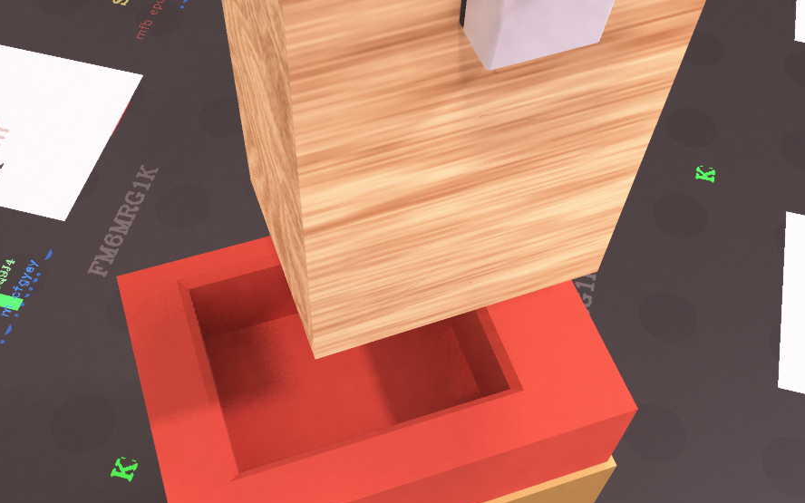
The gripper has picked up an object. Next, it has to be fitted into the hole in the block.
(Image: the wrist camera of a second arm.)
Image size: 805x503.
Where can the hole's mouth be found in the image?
(344, 333)

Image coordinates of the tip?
(419, 227)

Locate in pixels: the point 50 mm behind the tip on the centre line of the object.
(437, 35)

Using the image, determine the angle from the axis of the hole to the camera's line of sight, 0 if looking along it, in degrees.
29 deg

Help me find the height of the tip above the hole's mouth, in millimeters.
32.7 mm

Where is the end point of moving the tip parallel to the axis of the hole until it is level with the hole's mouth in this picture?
(412, 311)

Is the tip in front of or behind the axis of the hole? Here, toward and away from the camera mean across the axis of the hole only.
Behind

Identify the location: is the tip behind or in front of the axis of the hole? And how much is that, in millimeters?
Behind, 5.8 mm

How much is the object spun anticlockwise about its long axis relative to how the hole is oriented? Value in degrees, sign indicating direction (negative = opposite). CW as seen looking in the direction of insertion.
1

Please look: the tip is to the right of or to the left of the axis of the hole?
Right

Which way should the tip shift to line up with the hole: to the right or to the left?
Left
